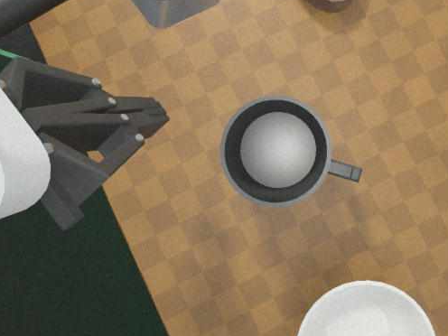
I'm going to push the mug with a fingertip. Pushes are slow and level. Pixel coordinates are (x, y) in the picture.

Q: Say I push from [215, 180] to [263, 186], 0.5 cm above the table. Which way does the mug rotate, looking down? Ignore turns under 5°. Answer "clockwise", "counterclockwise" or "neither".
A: counterclockwise
